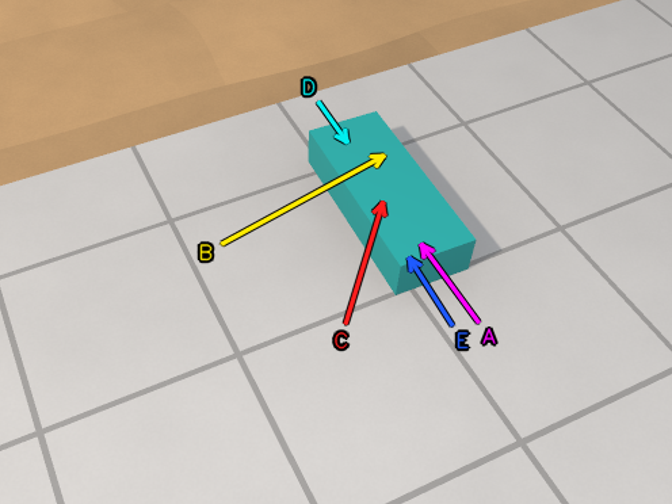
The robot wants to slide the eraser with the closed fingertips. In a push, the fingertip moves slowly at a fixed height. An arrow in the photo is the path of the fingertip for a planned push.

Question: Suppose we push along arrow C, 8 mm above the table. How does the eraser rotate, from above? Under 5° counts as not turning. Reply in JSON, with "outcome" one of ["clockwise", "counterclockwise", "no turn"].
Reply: {"outcome": "counterclockwise"}
